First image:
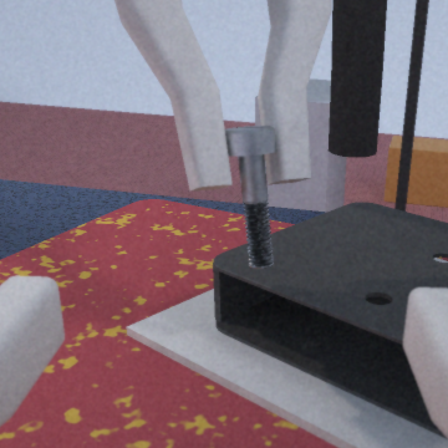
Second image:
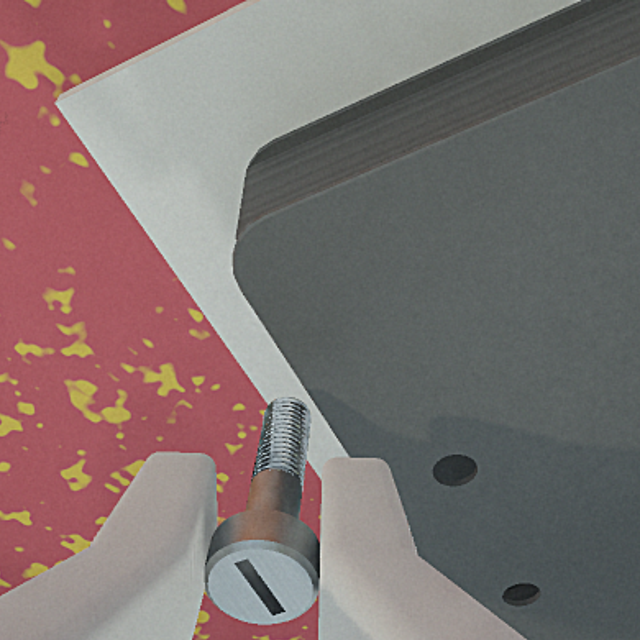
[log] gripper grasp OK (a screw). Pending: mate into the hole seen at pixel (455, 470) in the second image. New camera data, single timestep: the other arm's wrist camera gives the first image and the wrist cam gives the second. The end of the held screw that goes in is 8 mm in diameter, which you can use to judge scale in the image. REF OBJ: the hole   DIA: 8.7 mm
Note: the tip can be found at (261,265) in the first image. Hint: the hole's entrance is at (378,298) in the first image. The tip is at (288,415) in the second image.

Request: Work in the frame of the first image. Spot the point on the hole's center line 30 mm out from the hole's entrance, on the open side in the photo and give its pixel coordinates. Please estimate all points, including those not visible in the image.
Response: (387,206)
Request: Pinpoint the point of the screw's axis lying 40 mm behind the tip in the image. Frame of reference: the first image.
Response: (248,132)
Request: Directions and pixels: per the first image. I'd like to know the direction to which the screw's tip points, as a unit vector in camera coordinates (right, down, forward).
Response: [0.06, 0.93, 0.36]
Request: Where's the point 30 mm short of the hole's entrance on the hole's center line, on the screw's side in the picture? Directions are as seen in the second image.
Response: (470,596)
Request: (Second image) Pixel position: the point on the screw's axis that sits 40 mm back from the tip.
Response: (261,581)
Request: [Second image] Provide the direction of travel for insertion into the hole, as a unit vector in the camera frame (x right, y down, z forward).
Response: [-0.04, -0.73, 0.69]
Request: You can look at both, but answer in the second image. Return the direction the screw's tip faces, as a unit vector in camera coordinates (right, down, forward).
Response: [-0.01, -0.61, 0.79]
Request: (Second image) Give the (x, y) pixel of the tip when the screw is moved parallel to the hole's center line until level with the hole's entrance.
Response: (290,386)
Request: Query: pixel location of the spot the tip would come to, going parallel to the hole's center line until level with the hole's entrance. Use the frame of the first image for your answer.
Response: (261,287)
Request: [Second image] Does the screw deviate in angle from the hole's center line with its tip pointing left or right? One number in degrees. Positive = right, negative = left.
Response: +2
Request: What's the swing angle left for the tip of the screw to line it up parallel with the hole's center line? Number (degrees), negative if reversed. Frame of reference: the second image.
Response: +2
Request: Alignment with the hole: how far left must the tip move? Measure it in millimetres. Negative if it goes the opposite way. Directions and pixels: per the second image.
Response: -30
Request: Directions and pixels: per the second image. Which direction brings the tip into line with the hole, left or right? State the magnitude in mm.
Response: right, 30 mm
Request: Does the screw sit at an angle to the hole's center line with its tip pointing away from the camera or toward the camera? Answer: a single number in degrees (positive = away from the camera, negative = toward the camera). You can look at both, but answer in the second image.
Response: +9
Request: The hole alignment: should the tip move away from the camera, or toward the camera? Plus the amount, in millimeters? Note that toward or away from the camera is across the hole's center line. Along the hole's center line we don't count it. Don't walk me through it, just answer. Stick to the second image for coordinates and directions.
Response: away, 23 mm
